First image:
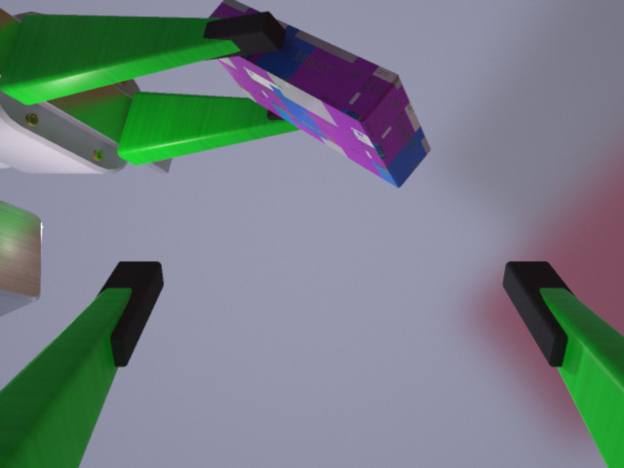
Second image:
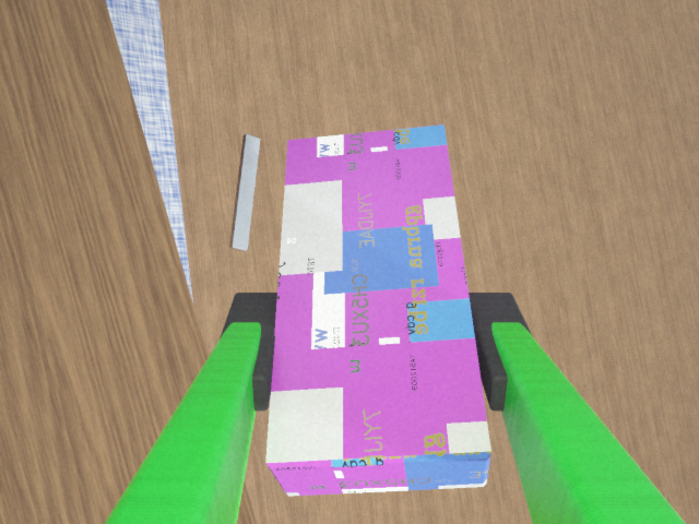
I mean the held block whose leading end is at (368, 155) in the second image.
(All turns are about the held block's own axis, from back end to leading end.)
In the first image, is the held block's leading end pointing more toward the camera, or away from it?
Toward
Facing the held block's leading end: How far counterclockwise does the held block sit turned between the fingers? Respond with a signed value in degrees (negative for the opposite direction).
-7
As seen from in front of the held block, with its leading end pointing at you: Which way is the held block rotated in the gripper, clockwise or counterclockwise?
Clockwise
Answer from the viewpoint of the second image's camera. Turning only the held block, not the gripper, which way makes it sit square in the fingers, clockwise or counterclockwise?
Clockwise
